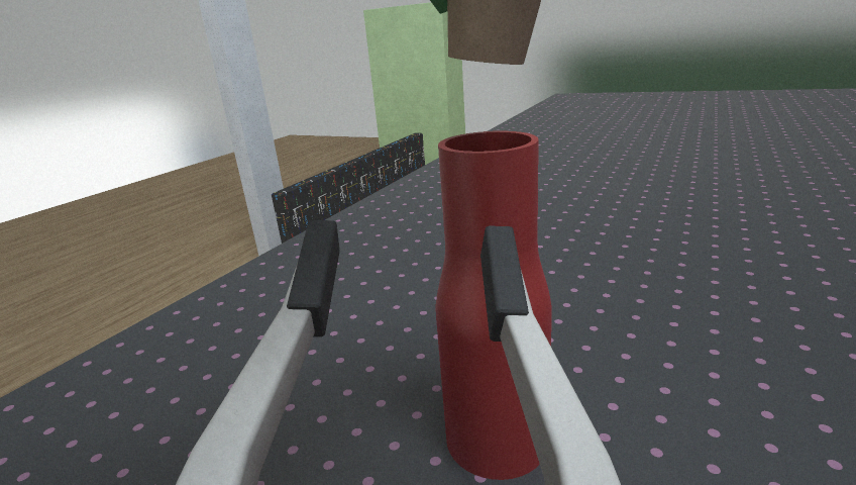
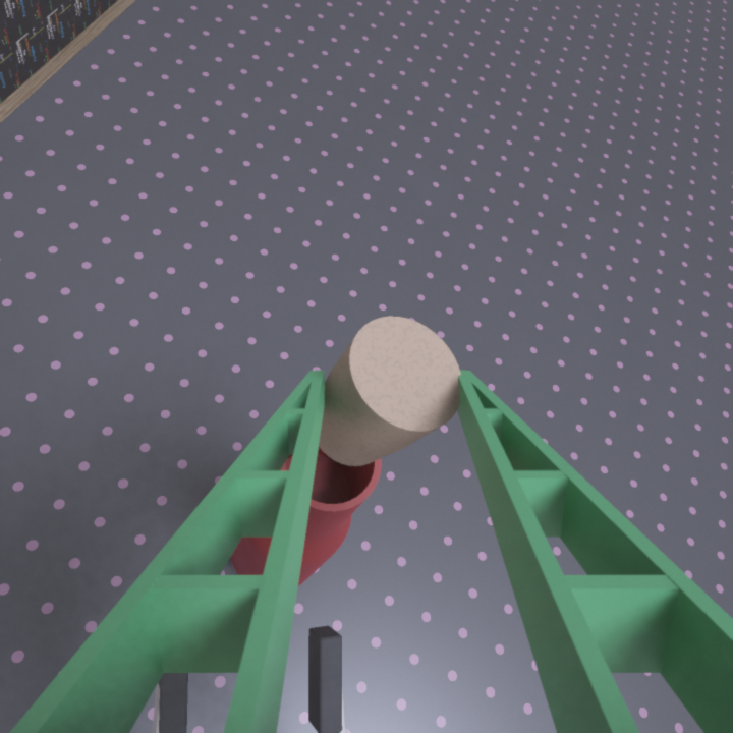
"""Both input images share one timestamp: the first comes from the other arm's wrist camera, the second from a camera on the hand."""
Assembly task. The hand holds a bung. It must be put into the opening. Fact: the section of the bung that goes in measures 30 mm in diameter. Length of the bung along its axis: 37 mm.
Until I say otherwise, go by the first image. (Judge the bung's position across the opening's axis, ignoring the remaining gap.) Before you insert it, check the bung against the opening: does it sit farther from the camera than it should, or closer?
Farther
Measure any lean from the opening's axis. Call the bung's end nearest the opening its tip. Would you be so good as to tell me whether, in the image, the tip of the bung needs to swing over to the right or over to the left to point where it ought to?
It needs to swing 9° over to the right.
